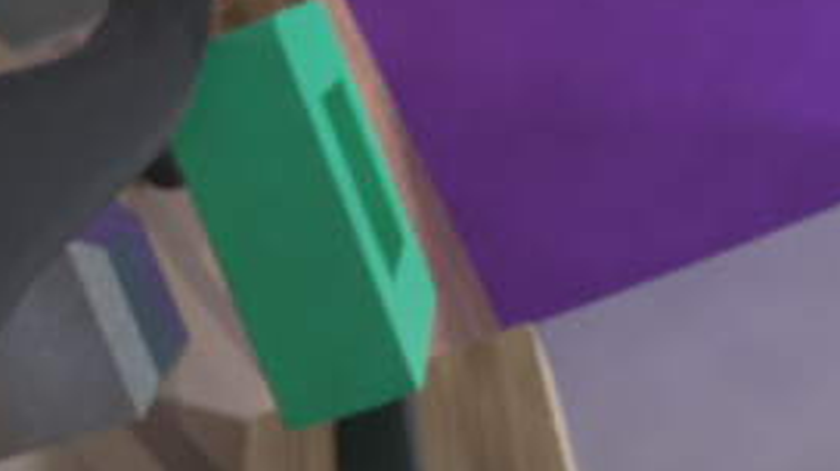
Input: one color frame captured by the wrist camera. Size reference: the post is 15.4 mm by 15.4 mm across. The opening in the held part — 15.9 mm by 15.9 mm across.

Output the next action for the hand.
Shift the held part 3.4 mm down in the image and 6.4 mm closer to the camera. Then guide it straight on.

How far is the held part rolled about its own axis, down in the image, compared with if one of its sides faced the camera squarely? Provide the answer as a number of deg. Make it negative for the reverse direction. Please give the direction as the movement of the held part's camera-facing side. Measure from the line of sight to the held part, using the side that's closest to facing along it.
8

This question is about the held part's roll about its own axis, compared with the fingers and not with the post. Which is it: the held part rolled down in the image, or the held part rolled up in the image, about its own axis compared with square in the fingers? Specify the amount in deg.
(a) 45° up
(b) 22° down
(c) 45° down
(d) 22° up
d

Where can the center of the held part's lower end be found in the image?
(248, 217)

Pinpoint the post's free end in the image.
(149, 295)

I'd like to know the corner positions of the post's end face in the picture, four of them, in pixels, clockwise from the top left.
(104, 248), (140, 217), (190, 338), (160, 380)

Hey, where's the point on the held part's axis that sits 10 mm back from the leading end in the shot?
(358, 177)

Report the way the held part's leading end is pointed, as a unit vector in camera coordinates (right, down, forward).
[-0.92, 0.36, 0.17]

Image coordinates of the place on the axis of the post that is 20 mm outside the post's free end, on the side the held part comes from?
(378, 214)

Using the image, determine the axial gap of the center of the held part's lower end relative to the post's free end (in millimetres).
8.5 mm

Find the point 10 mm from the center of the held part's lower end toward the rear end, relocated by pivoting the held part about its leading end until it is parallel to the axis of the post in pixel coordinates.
(357, 176)

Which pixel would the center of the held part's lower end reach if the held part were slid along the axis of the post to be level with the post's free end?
(158, 249)
